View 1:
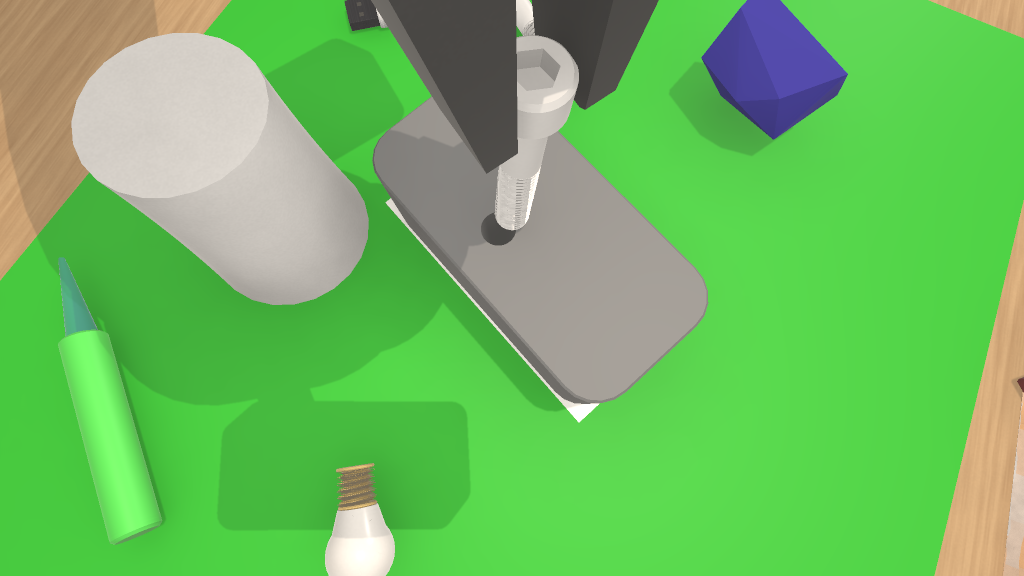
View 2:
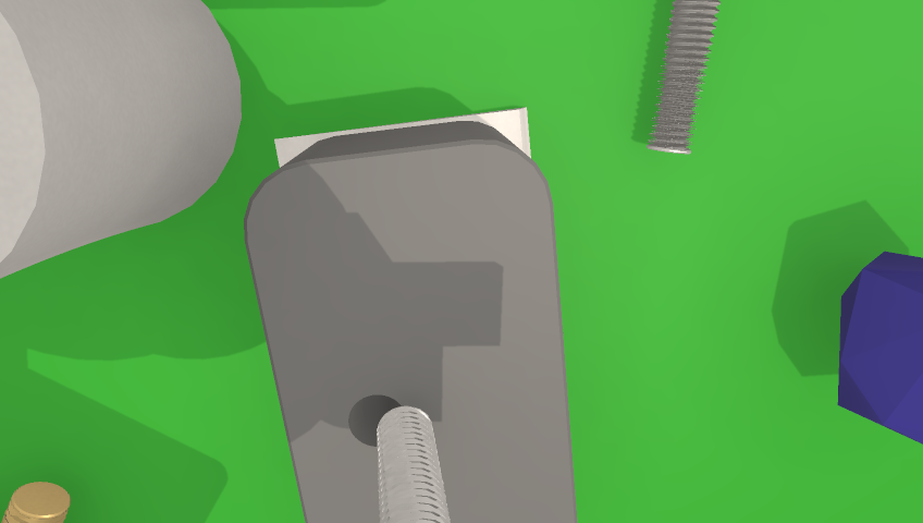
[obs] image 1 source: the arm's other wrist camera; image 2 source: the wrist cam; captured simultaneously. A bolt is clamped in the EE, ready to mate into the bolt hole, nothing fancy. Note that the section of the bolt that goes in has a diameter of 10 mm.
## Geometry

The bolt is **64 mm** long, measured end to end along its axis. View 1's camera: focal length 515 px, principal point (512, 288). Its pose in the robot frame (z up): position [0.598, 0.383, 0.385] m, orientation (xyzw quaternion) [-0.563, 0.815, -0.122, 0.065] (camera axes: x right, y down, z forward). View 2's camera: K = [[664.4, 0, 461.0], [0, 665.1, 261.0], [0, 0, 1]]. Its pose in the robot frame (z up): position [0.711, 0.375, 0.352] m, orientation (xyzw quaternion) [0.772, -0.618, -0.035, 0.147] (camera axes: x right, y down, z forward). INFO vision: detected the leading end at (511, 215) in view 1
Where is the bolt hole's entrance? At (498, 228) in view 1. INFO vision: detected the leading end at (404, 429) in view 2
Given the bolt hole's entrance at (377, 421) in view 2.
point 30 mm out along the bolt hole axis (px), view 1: (492, 186)
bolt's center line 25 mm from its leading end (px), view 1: (518, 174)
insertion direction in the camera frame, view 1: [0.02, 0.23, 0.97]
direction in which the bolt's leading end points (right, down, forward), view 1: [-0.06, 0.25, 0.97]
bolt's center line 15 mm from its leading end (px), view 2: (410, 482)
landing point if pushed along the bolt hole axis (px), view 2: (405, 419)
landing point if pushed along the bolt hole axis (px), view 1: (511, 219)
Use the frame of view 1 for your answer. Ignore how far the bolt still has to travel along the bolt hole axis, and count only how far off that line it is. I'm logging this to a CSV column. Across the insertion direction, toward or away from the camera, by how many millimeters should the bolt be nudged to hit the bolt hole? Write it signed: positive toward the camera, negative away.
2.5
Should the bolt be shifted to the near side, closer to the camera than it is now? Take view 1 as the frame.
Yes
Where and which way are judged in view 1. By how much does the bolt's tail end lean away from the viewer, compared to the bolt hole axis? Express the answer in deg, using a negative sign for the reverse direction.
1
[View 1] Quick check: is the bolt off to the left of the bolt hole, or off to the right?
It's off to the right.
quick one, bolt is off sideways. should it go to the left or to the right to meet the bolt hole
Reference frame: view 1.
to the left
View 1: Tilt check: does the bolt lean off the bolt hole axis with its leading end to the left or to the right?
left
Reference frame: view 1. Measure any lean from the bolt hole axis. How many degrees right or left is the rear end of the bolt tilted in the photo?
5° right.
